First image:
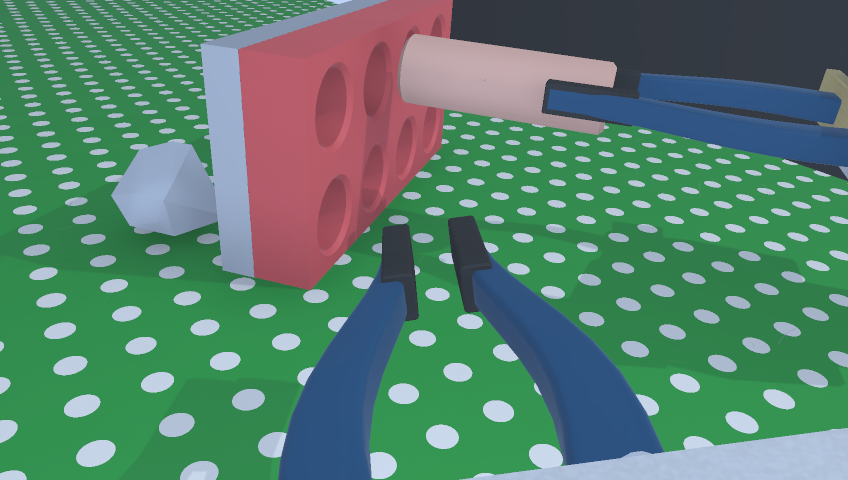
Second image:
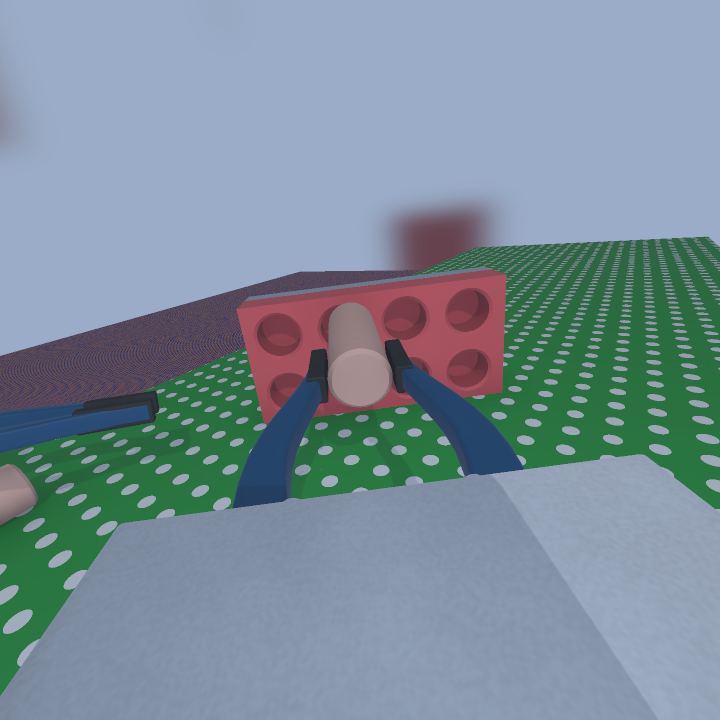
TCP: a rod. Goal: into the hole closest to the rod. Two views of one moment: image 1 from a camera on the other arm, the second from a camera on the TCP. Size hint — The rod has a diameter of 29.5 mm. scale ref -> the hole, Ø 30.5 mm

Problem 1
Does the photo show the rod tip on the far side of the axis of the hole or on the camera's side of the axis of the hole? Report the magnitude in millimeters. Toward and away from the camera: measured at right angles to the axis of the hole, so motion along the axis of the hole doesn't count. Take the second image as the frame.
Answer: camera's side, 6.3 mm

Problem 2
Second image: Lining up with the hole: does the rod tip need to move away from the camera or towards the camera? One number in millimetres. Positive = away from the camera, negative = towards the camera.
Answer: 6.3

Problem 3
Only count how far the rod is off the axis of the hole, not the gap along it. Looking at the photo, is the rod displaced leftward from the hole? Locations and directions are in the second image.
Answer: No

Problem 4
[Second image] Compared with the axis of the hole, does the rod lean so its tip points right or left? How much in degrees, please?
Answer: 0°

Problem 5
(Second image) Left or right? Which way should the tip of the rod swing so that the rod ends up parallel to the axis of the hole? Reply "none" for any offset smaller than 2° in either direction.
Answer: none

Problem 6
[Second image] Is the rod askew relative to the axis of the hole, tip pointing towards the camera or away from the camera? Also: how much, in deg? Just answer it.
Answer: towards, 1°
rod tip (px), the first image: [407, 68]
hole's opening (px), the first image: [378, 82]
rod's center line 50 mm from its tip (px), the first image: [519, 85]
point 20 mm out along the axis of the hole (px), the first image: [421, 88]
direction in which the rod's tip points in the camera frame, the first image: [-0.95, -0.21, 0.22]
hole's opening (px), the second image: [342, 328]
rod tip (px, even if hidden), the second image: [350, 323]
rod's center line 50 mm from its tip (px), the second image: [355, 350]
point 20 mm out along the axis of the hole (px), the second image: [342, 337]
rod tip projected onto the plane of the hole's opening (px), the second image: [350, 318]
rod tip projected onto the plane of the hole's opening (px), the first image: [384, 64]

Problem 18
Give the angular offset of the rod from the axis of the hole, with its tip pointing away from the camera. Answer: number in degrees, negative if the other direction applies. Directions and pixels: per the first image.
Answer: 0
